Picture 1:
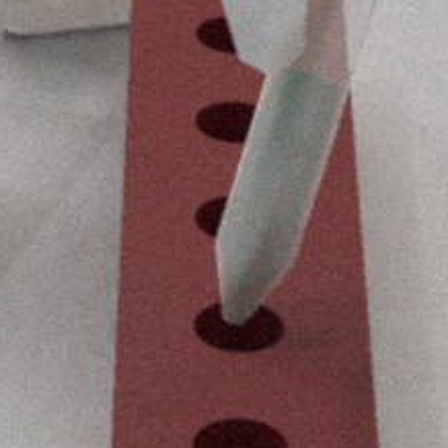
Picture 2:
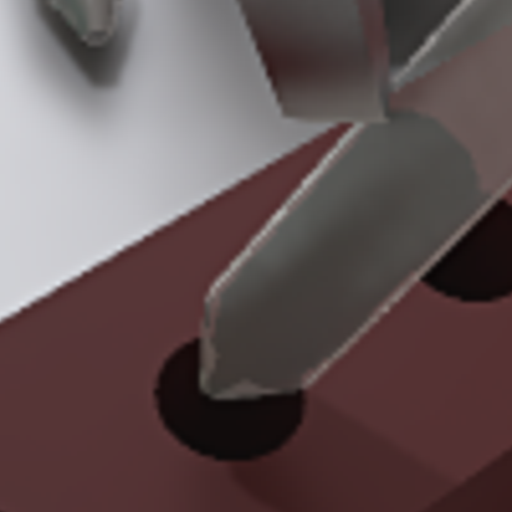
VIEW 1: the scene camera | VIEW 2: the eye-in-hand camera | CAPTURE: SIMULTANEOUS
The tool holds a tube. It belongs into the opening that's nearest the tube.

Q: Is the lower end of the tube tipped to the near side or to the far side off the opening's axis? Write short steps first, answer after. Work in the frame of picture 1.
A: If it were straight, the tube would be seen about 55° from end-on
It's seen about 72° from end-on
Its tail end leans 72 - 55 = 17° to the far side, so its lower end points to the near side
Answer: Near side
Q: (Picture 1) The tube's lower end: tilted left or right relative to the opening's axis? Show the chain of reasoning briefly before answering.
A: Lower end at (233,320)
30 mm back along its center line: (303,98)
If it were straight, that would be at (246,115)
The difference has a component of 56.1 px right
At about 8.27 px/mm, that's 56.1 / 8.27 = 6.8 mm
Its tail end leans asin(6.8 / 30) = 13° that way, so its lower end points left
Answer: Left
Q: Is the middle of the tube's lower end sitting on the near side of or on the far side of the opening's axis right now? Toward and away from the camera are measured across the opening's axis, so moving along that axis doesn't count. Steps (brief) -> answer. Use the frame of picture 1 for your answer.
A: Picture 1: lower end at (233,320), opening at (238,326)
Picture 2: lower end at (215,385), opening at (231,396)
Let g be the gap along the axis, d the offset away from picture 1's camera, and s the offset to the right in picture 1
s ≈ -0.7 mm
In picture 1 it looks 0.7 mm out along the axis: 0.82 g + 0.57 d = 0.7
In picture 2 it looks -1.2 mm across the axis (right is positive): 0.73 d + 0.69 s = -1.2
Solving: g = 1.5 mm, d = -1.0 mm
Answer: Near side
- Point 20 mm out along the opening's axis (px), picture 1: (247,192)
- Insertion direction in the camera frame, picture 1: [-0.04, 0.86, 0.51]
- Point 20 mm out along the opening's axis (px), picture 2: (251,248)
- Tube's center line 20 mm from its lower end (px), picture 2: (336,257)
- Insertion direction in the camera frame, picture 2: [-0.24, 0.44, 0.86]
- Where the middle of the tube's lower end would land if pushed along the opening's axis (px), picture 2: (214,396)
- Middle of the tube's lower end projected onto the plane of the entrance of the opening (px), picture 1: (232,330)
